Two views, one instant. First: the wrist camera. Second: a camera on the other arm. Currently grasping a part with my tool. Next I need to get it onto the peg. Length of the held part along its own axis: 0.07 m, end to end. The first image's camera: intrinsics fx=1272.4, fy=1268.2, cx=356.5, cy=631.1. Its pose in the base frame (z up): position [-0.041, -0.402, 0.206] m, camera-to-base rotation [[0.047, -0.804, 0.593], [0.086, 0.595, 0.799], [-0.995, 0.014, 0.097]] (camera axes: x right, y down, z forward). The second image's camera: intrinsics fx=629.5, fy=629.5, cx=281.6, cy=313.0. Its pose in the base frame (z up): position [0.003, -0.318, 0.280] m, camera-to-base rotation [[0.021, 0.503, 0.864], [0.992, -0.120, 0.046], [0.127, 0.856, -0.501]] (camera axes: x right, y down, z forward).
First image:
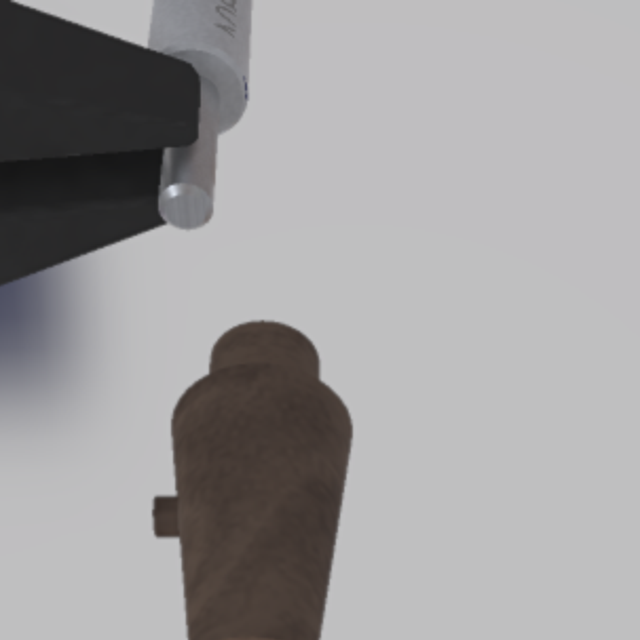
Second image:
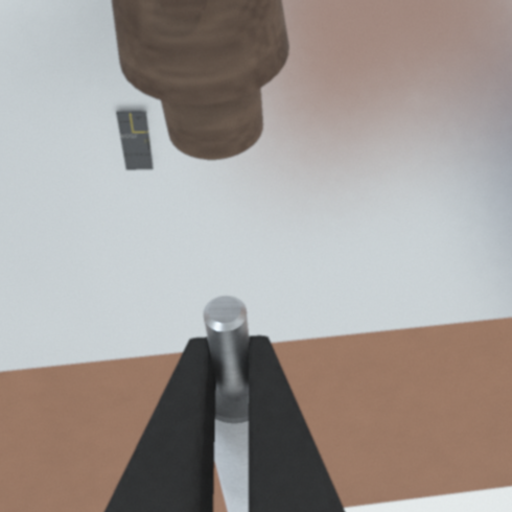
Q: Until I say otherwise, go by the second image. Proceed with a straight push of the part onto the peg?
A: No. Shift the part 1.8 mm left and 8.7 mm closer to the camera. Then guide it straight on.
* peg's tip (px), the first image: (185, 211)
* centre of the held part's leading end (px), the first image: (265, 361)
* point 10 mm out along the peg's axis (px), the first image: (180, 272)
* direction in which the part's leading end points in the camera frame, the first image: [-0.02, -0.80, 0.60]
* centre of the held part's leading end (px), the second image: (216, 129)
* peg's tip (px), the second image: (224, 309)
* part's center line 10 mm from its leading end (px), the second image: (204, 47)
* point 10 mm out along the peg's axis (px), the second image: (217, 262)
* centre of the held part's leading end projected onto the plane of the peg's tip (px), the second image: (231, 258)
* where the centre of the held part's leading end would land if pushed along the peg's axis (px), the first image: (268, 216)
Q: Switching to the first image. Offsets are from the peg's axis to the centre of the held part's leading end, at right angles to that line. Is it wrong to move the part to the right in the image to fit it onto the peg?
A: Yes
